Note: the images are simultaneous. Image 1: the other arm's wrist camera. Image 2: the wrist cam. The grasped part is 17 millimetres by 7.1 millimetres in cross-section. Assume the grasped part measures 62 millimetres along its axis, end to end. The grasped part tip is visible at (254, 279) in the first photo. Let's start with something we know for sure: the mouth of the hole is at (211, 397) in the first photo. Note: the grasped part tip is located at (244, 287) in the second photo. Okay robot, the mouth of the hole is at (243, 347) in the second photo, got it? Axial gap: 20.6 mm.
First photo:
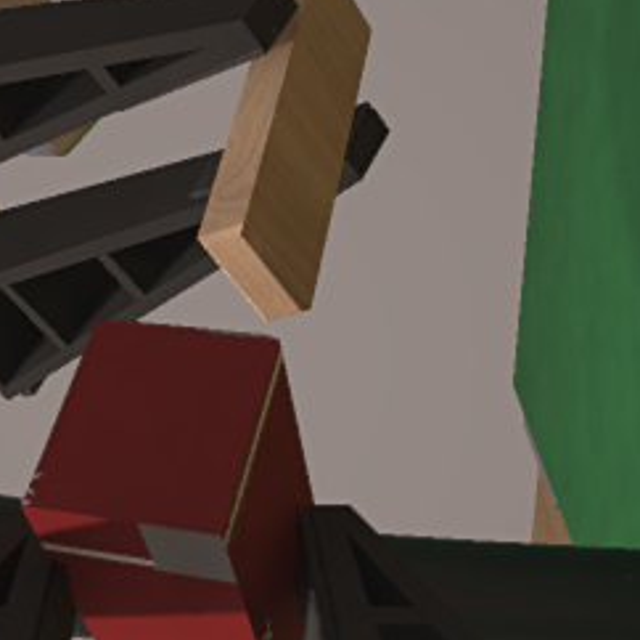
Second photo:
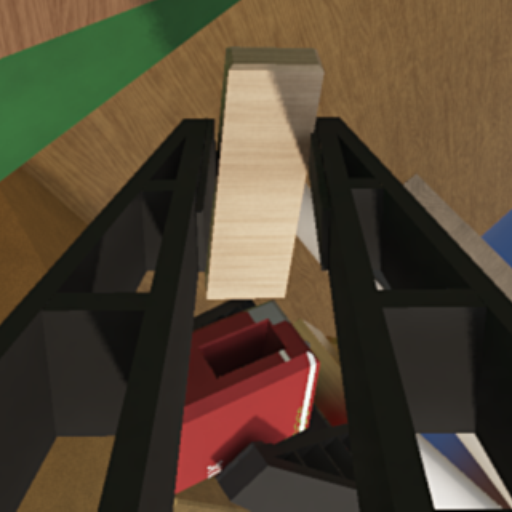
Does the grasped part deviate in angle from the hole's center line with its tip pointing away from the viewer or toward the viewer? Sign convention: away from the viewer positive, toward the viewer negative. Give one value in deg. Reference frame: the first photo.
-2.6

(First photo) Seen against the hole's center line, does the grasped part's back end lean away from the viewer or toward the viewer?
away

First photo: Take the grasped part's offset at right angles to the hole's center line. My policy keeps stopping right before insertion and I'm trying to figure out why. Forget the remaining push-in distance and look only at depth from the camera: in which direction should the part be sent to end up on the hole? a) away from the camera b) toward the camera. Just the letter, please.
b

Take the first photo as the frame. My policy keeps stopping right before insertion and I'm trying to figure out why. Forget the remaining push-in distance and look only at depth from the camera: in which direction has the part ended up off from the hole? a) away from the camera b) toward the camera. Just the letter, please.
a

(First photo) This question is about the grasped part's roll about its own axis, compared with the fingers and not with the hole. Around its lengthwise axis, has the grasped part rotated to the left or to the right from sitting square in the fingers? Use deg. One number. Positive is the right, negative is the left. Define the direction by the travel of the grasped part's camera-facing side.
6.3

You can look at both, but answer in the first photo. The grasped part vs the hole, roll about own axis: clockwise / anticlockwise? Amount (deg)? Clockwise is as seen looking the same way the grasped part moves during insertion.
clockwise, 23.6°

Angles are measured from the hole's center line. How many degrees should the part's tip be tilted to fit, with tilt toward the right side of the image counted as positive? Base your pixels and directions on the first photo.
-2.5°
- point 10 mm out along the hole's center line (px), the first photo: (232, 332)
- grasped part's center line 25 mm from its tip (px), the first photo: (287, 149)
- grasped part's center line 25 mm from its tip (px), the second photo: (255, 205)
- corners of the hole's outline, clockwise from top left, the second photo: (199, 347), (267, 320), (286, 346), (217, 376)
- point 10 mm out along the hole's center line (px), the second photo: (247, 317)
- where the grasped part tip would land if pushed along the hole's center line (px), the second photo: (236, 351)
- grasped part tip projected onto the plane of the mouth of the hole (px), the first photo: (212, 407)
